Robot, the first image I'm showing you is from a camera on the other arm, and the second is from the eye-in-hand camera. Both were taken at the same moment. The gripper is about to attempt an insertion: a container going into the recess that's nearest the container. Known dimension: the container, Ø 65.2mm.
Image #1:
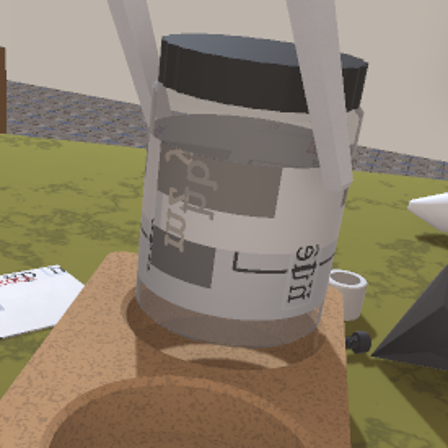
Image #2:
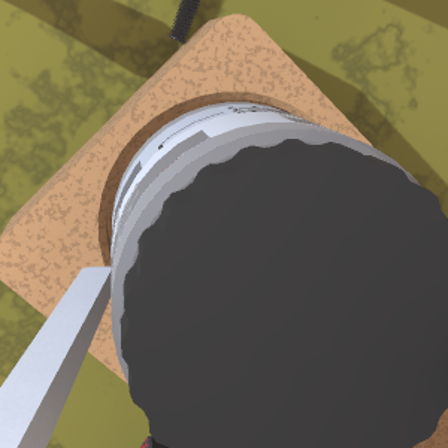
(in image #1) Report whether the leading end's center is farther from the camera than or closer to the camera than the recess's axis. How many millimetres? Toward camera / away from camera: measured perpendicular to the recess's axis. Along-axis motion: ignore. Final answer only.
farther, 1 mm

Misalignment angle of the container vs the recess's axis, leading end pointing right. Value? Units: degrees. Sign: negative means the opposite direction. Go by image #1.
0.2

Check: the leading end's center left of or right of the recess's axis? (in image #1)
right
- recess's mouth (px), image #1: [223, 315]
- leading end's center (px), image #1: [227, 304]
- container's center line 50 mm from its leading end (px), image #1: [247, 165]
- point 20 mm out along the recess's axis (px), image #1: [231, 263]
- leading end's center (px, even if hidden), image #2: [236, 222]
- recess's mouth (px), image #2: [234, 223]
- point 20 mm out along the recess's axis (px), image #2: [246, 240]
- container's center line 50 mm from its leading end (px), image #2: [271, 272]
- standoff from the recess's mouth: 4 mm
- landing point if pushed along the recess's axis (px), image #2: [234, 219]
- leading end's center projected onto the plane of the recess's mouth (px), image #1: [226, 314]

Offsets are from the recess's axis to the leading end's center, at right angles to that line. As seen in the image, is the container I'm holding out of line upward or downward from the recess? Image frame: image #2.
upward
